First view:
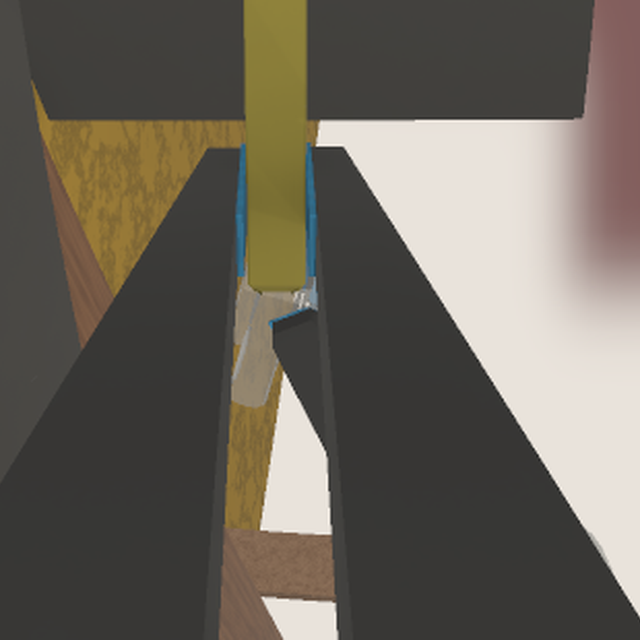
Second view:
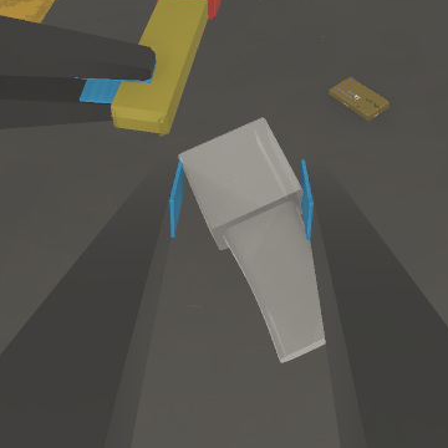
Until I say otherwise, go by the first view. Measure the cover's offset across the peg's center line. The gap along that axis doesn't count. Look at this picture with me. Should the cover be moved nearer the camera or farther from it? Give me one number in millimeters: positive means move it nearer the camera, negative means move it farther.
+25 mm
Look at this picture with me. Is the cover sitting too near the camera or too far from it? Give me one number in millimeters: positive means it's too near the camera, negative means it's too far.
-25 mm
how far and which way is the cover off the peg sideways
3 mm right
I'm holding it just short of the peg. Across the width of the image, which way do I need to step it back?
To the left.
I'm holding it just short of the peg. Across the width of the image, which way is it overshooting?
To the right.
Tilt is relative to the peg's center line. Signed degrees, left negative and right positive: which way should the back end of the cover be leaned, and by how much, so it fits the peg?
+9.6°
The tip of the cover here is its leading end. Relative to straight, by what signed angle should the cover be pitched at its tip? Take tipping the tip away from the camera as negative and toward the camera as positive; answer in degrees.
-32.8°
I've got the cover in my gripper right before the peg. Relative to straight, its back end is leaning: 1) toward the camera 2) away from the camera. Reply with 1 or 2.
2
